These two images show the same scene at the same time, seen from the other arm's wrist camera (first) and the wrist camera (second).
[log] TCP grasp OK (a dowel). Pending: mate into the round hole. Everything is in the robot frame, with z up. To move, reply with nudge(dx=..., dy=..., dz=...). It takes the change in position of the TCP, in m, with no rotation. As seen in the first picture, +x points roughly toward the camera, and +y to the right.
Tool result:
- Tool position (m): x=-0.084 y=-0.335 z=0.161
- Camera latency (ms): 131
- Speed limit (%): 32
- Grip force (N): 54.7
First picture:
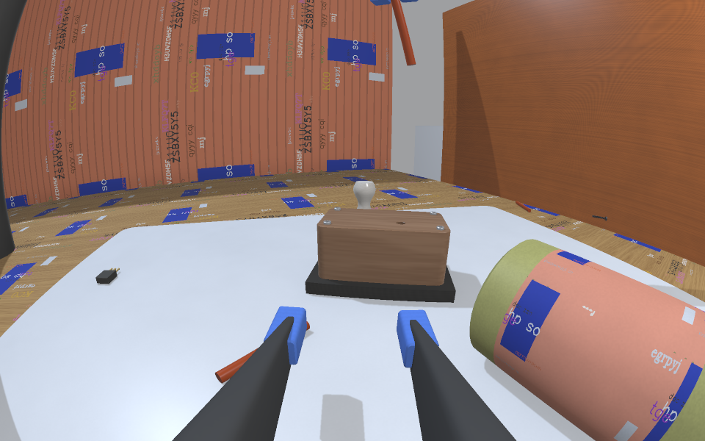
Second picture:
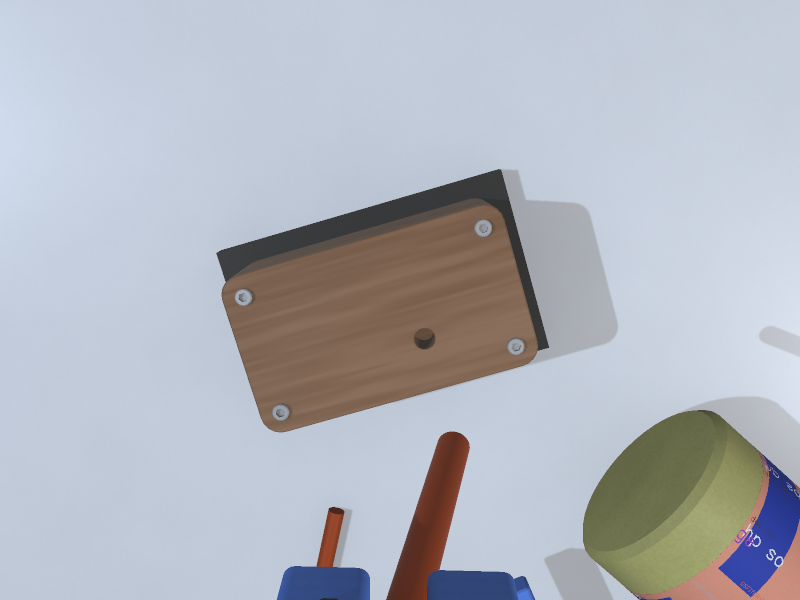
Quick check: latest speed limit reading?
32%
